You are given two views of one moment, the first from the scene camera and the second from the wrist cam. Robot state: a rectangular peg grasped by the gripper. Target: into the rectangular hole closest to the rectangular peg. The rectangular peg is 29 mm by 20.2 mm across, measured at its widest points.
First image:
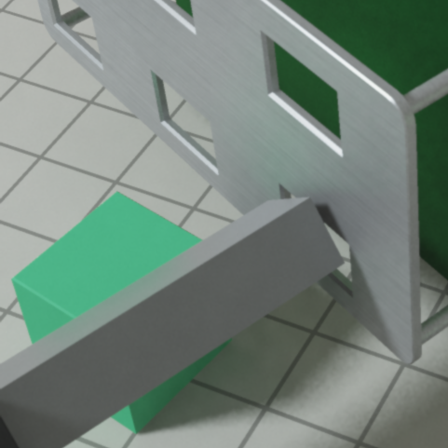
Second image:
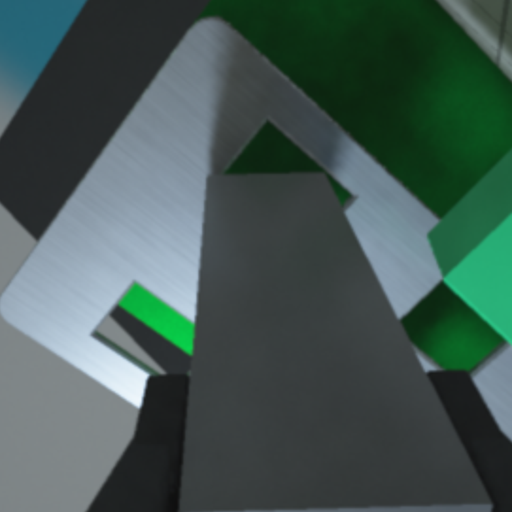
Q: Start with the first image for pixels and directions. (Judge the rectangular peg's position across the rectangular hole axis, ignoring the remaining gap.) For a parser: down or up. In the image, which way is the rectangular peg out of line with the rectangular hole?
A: up
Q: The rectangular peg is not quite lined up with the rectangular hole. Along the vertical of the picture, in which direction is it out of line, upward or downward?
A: Upward
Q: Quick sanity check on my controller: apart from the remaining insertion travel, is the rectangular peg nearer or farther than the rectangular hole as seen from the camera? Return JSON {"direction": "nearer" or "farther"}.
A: {"direction": "nearer"}
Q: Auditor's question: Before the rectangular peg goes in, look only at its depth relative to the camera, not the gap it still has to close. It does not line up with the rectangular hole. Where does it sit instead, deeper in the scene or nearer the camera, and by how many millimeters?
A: Nearer the camera, 6.0 mm
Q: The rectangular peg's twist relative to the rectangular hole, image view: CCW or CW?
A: CCW
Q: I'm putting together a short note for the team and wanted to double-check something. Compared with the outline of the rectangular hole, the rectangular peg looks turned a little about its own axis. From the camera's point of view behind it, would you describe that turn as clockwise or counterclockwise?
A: Counterclockwise
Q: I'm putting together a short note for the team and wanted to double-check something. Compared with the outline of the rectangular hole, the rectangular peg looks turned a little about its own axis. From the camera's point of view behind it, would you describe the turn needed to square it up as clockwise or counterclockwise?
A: Clockwise
